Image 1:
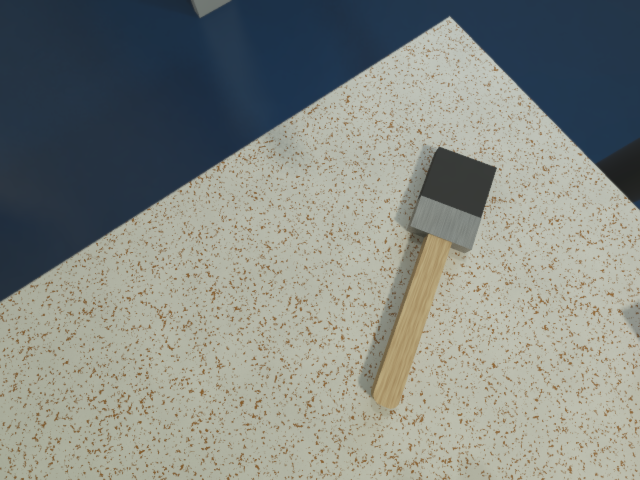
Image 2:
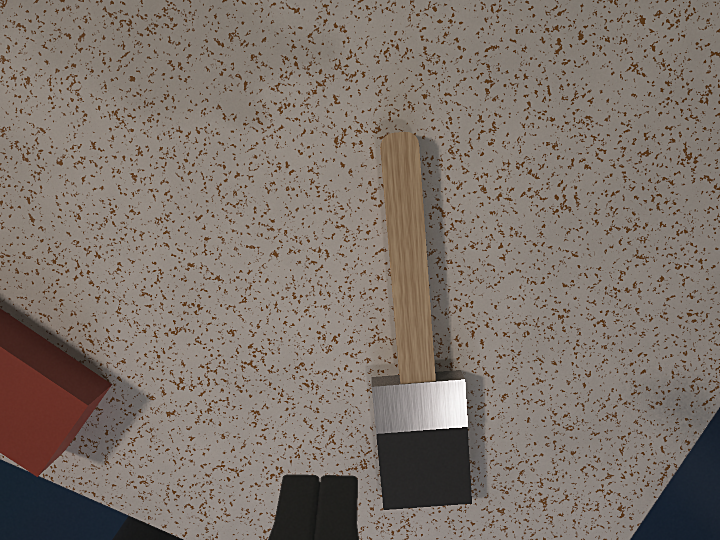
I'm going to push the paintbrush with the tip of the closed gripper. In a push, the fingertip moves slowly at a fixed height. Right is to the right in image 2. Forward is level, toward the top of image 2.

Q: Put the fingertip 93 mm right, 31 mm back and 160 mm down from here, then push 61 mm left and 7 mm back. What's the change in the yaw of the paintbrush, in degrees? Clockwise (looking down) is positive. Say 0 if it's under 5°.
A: 17
